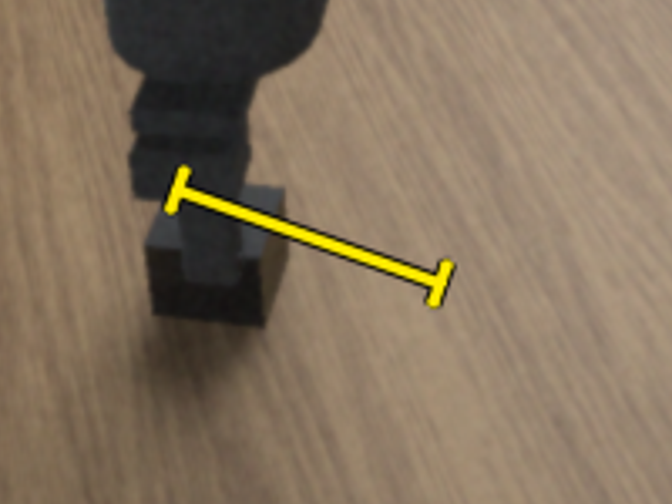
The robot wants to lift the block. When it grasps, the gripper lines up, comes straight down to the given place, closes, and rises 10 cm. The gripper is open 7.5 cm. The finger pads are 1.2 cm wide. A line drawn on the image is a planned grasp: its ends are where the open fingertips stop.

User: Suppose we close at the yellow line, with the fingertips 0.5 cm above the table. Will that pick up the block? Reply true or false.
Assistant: false
